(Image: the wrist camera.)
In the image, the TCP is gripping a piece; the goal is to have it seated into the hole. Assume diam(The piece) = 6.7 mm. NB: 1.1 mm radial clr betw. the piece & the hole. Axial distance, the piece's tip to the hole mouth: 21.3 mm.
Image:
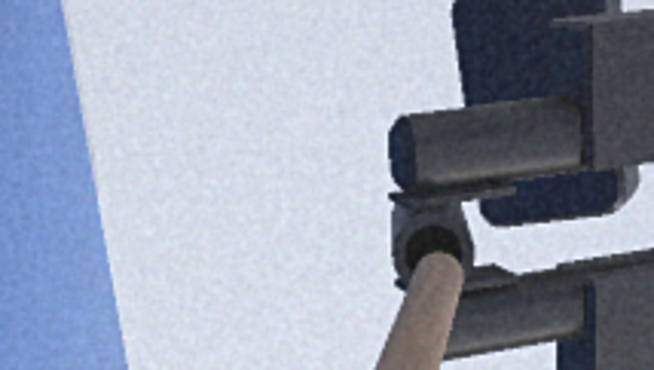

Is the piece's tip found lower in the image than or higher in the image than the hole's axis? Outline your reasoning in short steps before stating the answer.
Tip at [439, 275], hole at [433, 254]
Gap along the axis ≈ 21.3 mm
Pushed straight in, it lands at [433, 244]
Its miss has a component of 9.6 px toward the top of the picture
Scale that way ≈ 6.54 px/mm
Offset = 9.6 / 6.54 = 1.5 mm
Answer: higher
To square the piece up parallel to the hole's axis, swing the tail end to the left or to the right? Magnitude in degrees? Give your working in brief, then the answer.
Tip at [439, 275]
30 mm back along its center line: [419, 334]
If it were straight, that would be at [449, 332]
The difference has a component of 30.1 px to the left
At about 8.52 px/mm, that's 30.1 / 8.52 = 3.5 mm
Its tail end leans asin(3.5 / 30) = 7° that way, so its tip points to the right
Answer: right, 7 degrees
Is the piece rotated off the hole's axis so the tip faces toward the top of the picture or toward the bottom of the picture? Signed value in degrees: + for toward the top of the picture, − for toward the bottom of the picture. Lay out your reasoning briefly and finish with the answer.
Tip at [439, 275]
30 mm back along its center line: [419, 334]
If it were straight, that would be at [449, 332]
The difference has a component of 1.9 px toward the bottom of the picture
At about 8.29 px/mm, that's 1.9 / 8.29 = 0.2 mm
Its tail end leans asin(0.2 / 30) = 0° that way
Answer: 0
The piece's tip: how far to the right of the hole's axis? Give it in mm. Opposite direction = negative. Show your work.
Tip at [439, 275], hole at [433, 254]
Gap along the axis ≈ 21.3 mm
Pushed straight in, it lands at [433, 244]
Its miss has a component of 0.1 px to the right
Scale that way ≈ 6.56 px/mm
Offset = 0.1 / 6.56 = 0.0 mm
Answer: 0.0
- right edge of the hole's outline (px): [462, 254]
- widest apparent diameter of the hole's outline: 58 px
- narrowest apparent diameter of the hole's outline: 57 px
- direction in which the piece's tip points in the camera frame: [0.12, -0.38, 0.92]
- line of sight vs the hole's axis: 12 degrees
